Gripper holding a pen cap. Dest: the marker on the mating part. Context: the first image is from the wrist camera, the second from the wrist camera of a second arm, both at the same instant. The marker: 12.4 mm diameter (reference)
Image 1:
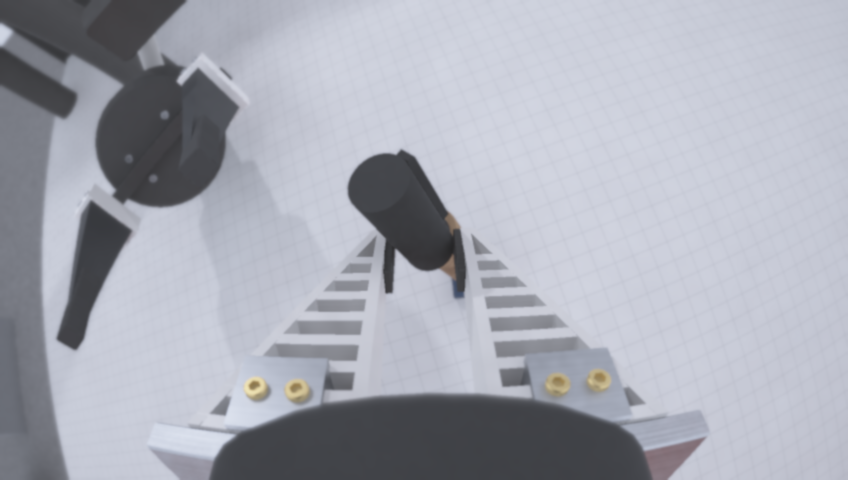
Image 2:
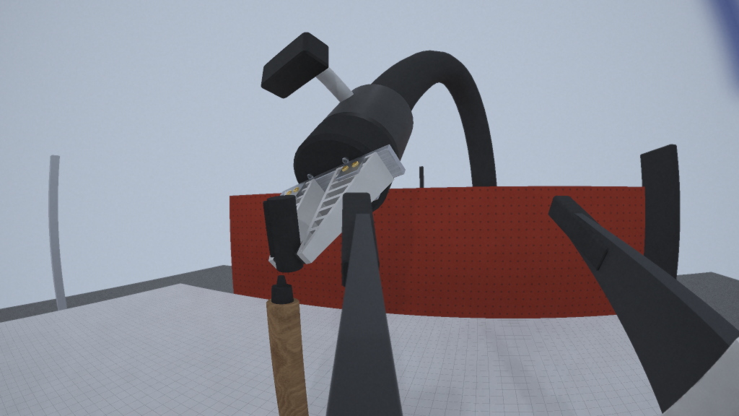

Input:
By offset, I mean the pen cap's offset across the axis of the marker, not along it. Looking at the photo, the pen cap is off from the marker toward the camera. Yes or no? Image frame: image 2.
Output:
No
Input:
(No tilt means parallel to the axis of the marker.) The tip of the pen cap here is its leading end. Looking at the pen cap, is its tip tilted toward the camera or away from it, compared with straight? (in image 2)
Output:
away
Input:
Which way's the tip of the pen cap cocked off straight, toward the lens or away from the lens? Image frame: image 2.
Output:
Away
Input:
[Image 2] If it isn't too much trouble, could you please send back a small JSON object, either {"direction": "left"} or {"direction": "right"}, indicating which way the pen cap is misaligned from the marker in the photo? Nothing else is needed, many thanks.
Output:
{"direction": "right"}
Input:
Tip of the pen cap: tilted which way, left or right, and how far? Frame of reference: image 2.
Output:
6° to the right
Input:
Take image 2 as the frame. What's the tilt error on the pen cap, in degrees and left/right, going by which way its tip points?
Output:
6° right
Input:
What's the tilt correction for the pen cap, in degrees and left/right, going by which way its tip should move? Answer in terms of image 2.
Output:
6° left
